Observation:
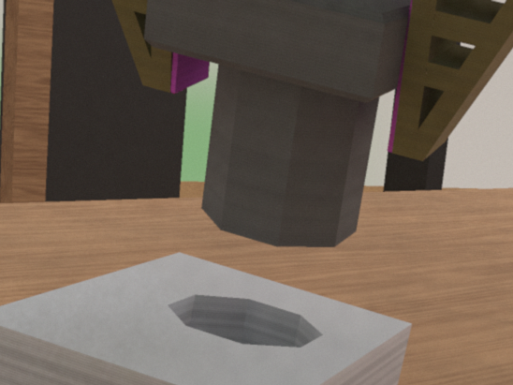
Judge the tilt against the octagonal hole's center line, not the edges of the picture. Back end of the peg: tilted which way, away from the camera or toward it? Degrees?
Toward the camera, 7°
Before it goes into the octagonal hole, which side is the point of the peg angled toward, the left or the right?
It's angled toward the right.
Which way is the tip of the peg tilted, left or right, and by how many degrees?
Right, 3 degrees
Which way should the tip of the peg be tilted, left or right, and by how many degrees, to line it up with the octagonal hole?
Left, 3 degrees
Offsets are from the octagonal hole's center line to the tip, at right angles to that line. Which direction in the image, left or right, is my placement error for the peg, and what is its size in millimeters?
Right, 2 mm
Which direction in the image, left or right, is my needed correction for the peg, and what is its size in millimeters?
Left, 2 mm
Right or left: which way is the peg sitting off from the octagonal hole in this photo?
right
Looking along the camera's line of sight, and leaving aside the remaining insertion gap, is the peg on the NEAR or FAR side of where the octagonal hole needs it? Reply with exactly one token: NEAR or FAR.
NEAR
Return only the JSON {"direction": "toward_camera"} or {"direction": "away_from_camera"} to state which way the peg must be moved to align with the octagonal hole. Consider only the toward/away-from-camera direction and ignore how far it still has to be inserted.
{"direction": "away_from_camera"}
